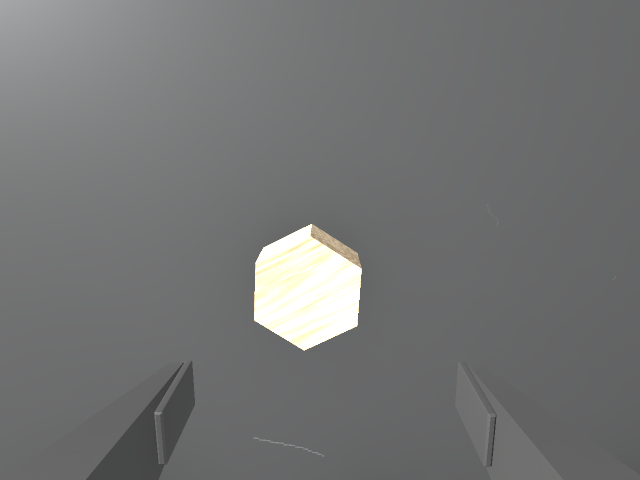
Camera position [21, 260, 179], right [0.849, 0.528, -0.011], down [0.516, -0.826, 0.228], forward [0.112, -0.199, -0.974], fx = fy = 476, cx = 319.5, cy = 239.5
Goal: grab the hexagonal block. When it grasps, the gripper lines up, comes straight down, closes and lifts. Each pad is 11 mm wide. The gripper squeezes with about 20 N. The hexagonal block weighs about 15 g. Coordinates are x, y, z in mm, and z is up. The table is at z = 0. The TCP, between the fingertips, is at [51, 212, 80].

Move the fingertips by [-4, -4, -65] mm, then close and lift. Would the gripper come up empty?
No

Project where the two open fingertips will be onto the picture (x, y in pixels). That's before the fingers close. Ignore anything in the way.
[227, 291] and [393, 291]

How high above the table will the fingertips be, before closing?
15 mm

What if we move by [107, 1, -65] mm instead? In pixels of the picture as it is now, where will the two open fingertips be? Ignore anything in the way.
[483, 425] and [639, 426]

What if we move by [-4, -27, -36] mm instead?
[170, 382] and [362, 383]

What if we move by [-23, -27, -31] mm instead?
[110, 360] and [312, 361]

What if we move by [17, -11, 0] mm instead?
[233, 453] and [486, 454]

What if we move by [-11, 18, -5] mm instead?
[194, 289] and [456, 289]

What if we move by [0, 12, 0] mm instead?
[219, 341] and [486, 342]

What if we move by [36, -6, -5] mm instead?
[312, 458] and [552, 460]
